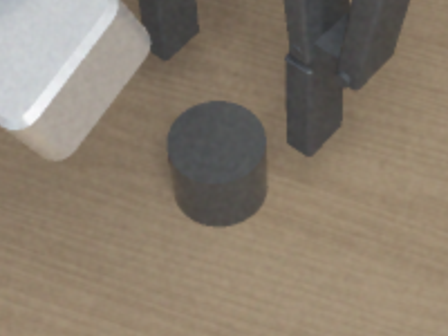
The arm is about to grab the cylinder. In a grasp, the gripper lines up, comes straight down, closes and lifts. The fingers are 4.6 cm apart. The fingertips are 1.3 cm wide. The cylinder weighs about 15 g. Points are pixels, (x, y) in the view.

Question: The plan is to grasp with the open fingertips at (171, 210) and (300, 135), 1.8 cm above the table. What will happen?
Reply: It's held firmly, and lifts cleanly.
